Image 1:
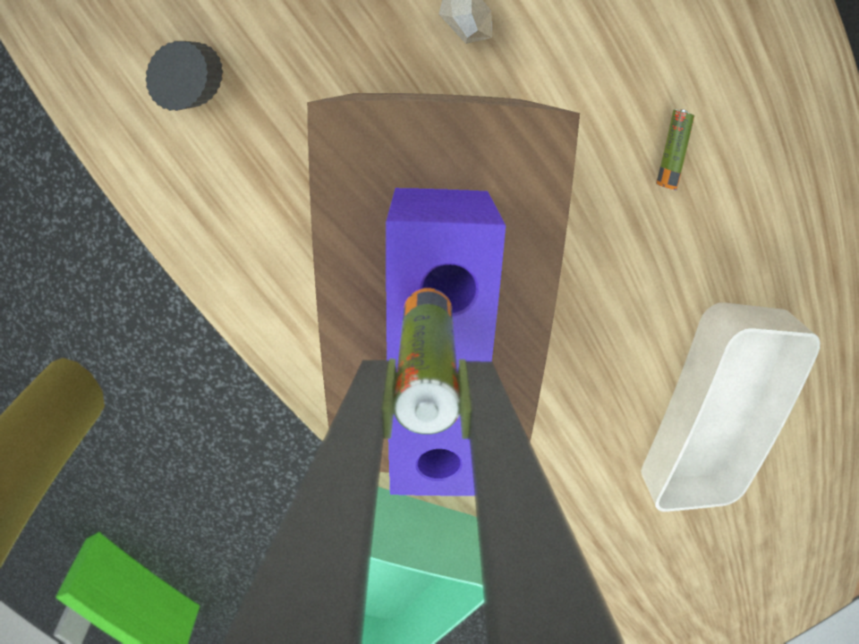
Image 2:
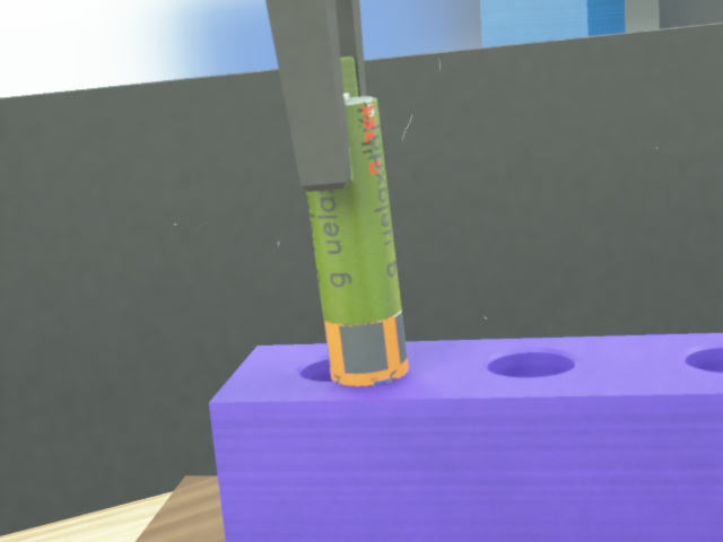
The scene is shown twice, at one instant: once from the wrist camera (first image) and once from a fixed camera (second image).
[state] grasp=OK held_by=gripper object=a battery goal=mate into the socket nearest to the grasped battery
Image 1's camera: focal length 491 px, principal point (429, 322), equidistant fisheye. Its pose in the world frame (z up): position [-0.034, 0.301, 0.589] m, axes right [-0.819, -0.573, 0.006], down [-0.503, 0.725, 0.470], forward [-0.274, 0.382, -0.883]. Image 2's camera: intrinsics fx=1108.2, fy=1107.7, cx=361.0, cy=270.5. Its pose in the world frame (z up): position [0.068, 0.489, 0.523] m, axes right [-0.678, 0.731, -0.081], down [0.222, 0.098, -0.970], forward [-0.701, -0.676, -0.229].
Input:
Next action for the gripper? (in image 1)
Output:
Tilt the battery's back end 2.2° away from the camera, pivoting on its tip. Move the battery 7 mm right and 6 mm towards the camera. Then slide it straight in.
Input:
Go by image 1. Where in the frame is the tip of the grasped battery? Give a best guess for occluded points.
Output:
(427, 310)
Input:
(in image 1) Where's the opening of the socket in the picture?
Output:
(449, 290)
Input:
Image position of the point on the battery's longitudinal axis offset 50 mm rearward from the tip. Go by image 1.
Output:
(426, 409)
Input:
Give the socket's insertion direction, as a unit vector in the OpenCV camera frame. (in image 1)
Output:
[-0.01, -0.47, 0.88]
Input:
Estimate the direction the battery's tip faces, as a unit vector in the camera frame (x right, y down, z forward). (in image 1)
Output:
[0.00, -0.44, 0.90]
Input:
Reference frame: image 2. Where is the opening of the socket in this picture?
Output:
(342, 366)
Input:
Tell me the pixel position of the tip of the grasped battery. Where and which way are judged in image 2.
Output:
(370, 374)
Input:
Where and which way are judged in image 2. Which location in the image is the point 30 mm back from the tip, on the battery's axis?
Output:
(350, 214)
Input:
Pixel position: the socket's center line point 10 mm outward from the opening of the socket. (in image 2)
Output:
(337, 315)
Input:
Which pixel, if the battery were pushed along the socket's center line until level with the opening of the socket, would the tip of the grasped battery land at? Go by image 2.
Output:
(370, 376)
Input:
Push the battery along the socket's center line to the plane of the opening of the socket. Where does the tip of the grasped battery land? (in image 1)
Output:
(427, 309)
